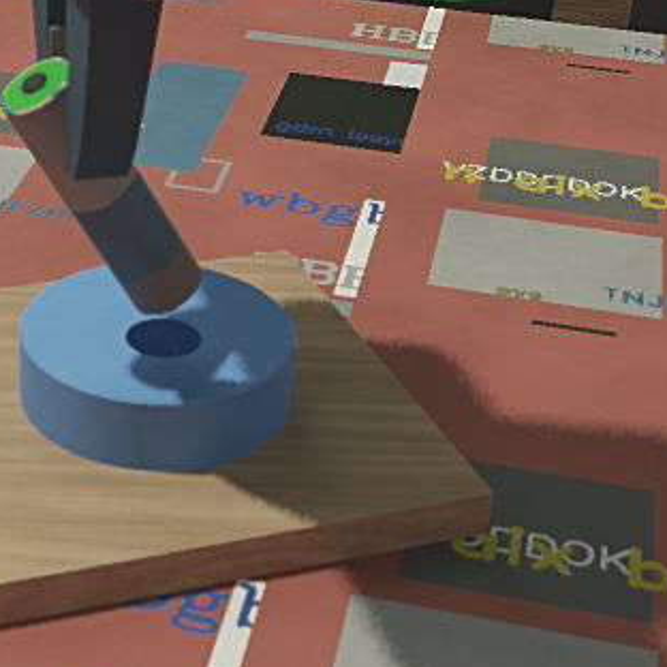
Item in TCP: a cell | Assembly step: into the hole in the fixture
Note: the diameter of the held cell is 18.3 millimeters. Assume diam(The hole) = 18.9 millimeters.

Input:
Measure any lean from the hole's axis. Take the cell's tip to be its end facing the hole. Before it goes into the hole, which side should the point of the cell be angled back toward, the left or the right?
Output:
It should be angled back toward the left.

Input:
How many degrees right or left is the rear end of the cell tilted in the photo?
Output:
29° left.

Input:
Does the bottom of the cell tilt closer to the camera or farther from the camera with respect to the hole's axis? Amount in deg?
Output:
farther, 12°

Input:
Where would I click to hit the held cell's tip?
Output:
(168, 288)

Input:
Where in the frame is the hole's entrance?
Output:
(163, 337)

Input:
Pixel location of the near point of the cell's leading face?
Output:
(170, 312)

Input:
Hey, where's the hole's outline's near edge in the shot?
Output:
(162, 357)

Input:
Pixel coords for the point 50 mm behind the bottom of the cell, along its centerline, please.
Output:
(68, 135)

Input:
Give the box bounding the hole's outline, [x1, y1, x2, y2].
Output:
[125, 318, 201, 357]

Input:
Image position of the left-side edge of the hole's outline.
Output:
(125, 335)

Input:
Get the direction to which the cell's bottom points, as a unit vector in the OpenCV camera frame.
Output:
[0.47, 0.65, 0.60]

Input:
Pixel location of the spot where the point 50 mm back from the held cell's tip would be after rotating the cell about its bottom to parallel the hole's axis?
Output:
(178, 95)

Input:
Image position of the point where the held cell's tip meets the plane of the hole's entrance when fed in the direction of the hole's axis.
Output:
(166, 339)
